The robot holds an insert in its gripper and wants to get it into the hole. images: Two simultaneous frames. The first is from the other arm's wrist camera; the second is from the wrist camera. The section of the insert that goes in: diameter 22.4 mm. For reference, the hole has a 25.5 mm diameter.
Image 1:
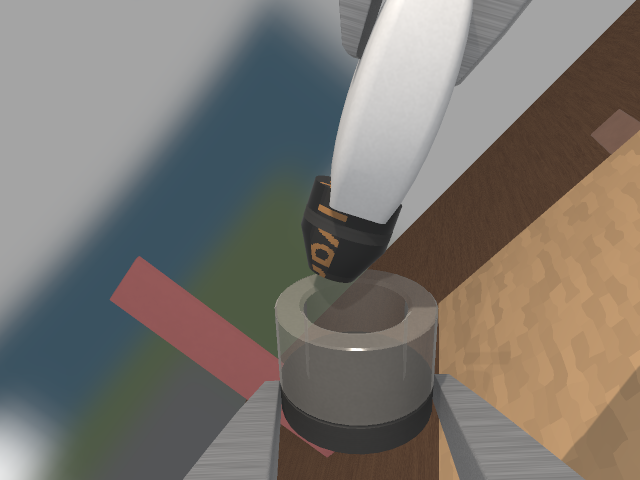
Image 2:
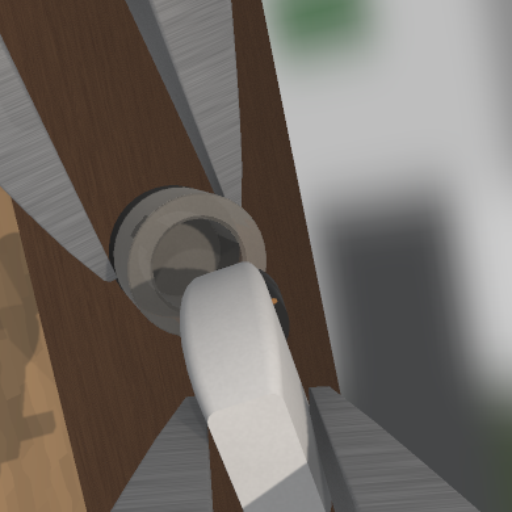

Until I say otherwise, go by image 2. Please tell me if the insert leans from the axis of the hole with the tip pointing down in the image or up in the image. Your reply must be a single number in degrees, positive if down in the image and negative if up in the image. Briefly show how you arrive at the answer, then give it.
Tip at x=235, y=288
50 mm back along its center line: x=255, y=398
If it were straight, that would be at x=324, y=344
The difference has a component of 51.5 px down in the image
At about 4.92 px/mm, that's 51.5 / 4.92 = 10.5 mm
Its back end leans asin(10.5 / 50) = 12° that way, so its tip points up in the image
=> -12
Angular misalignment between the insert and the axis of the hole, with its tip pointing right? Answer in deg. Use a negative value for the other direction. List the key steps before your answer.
Tip at x=235, y=288
50 mm back along its center line: x=255, y=398
If it were straight, that would be at x=324, y=344
The difference has a component of 62.4 px left
At about 4.65 px/mm, that's 62.4 / 4.65 = 13.4 mm
Its back end leans asin(13.4 / 50) = 16° that way, so its tip points right
=> 16
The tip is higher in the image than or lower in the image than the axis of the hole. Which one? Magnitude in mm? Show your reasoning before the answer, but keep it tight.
Tip at x=235, y=288, hole at x=199, y=266
Gap along the axis ≈ 4.4 mm
Pushed straight in, it lands at x=229, y=284
Its miss has a component of 20.7 px down in the image
Scale that way ≈ 3.61 px/mm
Offset = 20.7 / 3.61 = 5.7 mm
=> lower, 5.7 mm
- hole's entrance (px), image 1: x=355, y=302
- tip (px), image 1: x=331, y=271
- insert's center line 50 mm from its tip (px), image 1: x=397, y=77
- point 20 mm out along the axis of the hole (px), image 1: x=354, y=226
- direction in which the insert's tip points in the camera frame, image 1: [-0.30, 0.91, 0.28]
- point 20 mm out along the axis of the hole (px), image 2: x=224, y=281
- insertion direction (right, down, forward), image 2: [-0.31, -0.09, 0.95]
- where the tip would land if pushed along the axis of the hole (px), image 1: x=331, y=287
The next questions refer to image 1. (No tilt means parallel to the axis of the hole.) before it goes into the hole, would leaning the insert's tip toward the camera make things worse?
yes
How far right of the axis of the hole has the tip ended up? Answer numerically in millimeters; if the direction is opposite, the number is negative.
-5.9
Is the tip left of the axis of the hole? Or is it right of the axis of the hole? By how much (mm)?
left, 5.9 mm
